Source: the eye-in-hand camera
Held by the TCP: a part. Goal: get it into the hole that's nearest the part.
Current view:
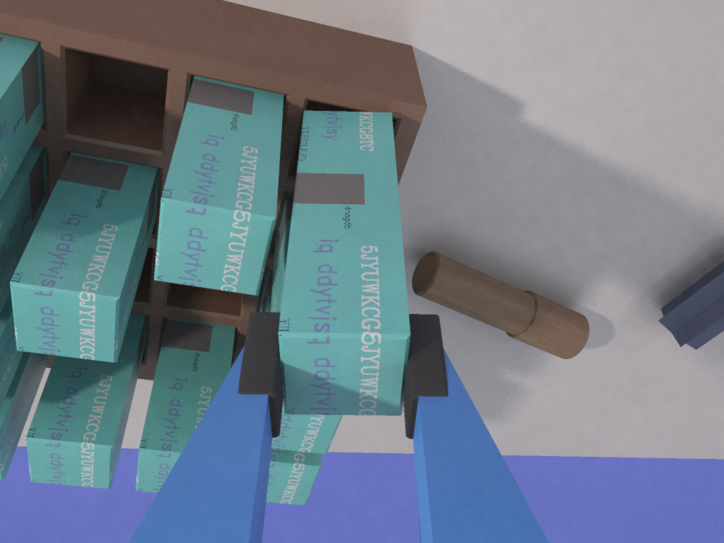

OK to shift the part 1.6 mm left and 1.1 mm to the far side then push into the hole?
Not yet. Swing the part's tail end 3° right, pivoting on its leading end. Turn it 13° clockwise, as seen from its tail end. Then make that move, and slide it straight in.
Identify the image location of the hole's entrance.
(342, 150)
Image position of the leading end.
(347, 148)
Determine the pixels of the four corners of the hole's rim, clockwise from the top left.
(308, 101), (397, 120), (372, 193), (290, 177)
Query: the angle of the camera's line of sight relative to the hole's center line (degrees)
32°
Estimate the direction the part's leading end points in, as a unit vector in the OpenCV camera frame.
[-0.01, -0.66, 0.75]
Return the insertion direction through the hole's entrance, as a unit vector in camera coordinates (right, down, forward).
[-0.05, -0.68, 0.73]
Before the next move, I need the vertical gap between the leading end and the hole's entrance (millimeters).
1.0 mm
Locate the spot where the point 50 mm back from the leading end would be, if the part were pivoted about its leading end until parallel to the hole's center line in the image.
(354, 257)
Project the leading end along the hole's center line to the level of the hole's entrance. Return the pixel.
(347, 146)
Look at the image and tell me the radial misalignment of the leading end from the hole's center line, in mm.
1.9 mm
